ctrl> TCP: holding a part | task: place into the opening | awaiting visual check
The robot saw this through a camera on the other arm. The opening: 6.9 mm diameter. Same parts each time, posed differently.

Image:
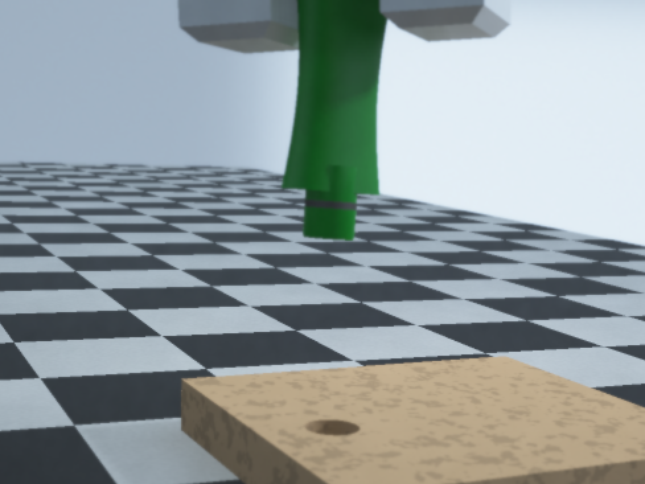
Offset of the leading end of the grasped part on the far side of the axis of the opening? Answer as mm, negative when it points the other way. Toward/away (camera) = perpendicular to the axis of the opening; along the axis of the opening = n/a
2
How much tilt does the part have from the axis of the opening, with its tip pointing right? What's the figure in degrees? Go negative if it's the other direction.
-1
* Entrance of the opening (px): (332, 427)
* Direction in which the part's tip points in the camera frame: [-0.07, 0.98, 0.18]

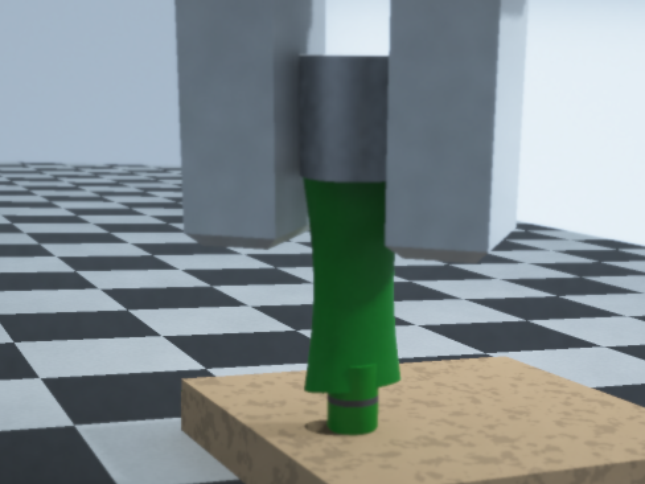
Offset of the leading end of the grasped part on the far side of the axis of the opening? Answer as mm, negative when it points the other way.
-1
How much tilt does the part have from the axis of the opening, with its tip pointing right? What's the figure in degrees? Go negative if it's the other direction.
2
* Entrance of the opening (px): (332, 427)
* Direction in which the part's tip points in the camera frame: [0.00, 0.95, 0.32]

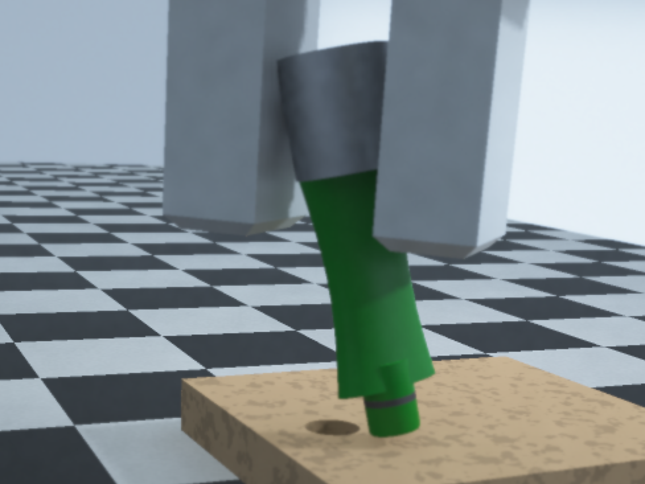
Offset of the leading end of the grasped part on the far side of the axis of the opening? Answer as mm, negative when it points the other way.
-5
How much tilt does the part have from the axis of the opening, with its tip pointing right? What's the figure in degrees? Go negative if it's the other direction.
13
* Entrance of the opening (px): (332, 427)
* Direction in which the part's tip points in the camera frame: [0.18, 0.96, 0.23]

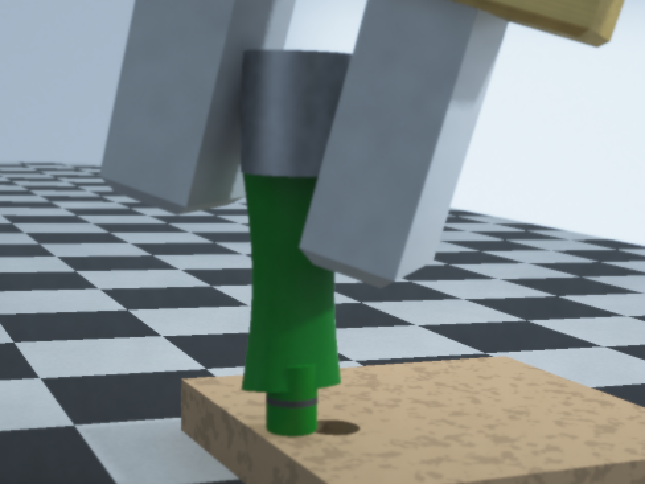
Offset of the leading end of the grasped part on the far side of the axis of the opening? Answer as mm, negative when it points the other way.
-3
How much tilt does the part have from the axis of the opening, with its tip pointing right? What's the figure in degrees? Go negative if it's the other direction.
1
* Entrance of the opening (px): (332, 427)
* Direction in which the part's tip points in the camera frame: [-0.03, 0.97, 0.26]

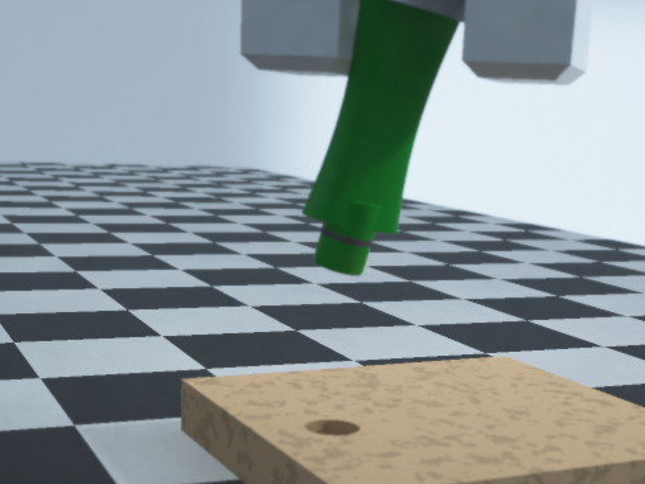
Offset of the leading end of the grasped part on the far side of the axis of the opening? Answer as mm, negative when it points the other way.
1
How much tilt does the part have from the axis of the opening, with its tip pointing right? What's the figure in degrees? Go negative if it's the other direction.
-13
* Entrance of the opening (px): (332, 427)
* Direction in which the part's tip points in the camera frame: [-0.27, 0.91, 0.33]

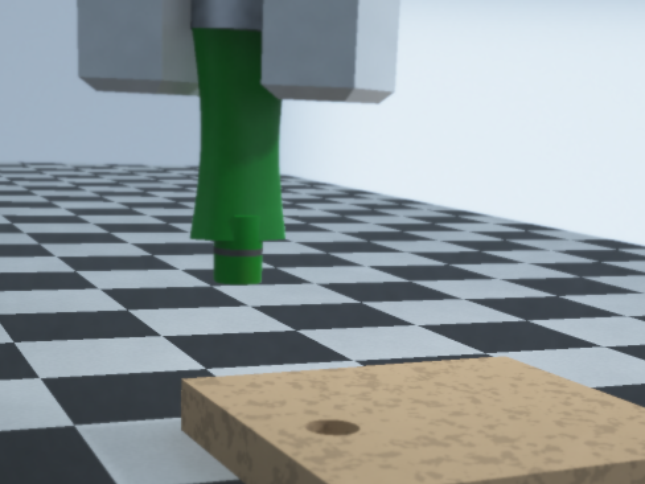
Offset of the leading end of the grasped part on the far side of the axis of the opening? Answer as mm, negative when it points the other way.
11
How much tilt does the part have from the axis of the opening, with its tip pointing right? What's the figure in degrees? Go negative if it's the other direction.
0
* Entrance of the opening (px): (332, 427)
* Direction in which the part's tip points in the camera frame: [-0.04, 0.96, 0.26]

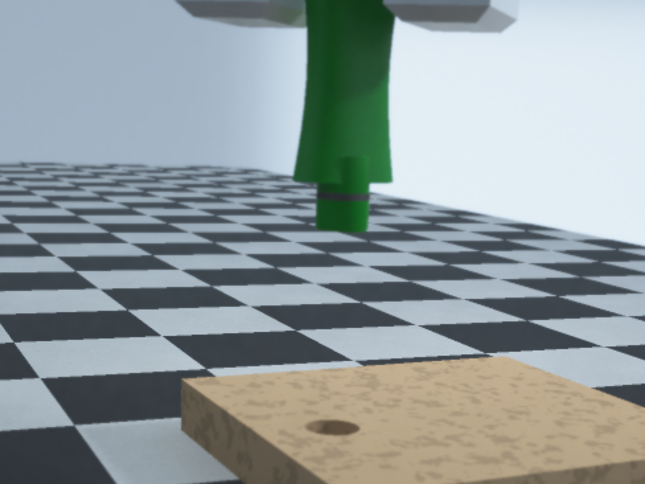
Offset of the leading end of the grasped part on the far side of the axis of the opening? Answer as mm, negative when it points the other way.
0
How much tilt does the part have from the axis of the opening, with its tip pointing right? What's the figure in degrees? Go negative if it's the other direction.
0
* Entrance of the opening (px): (332, 427)
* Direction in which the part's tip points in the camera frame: [-0.04, 0.96, 0.26]
